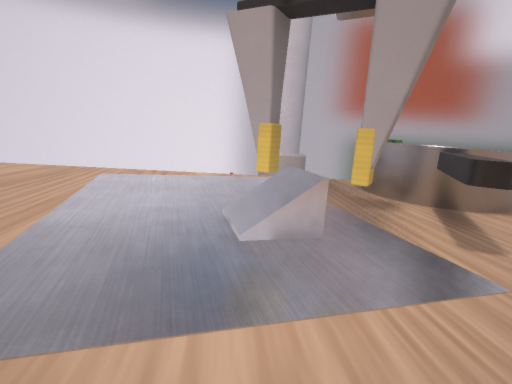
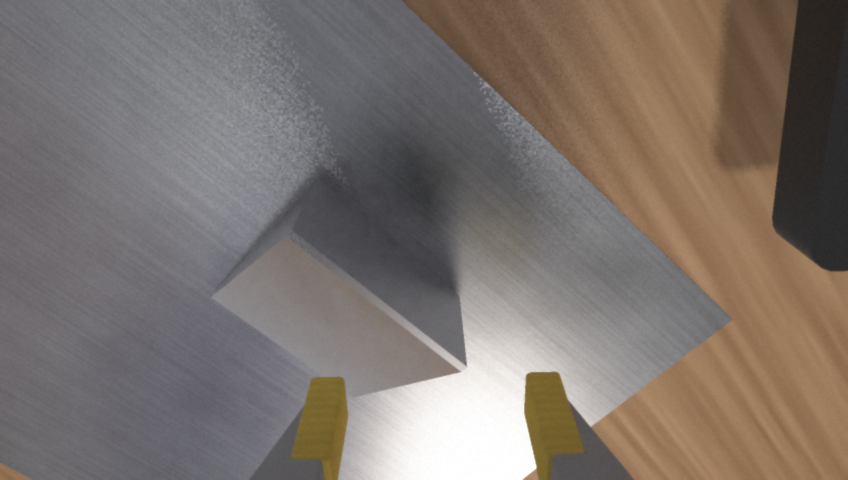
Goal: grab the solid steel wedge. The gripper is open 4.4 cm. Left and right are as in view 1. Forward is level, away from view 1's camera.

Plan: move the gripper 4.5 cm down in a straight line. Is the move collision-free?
No.
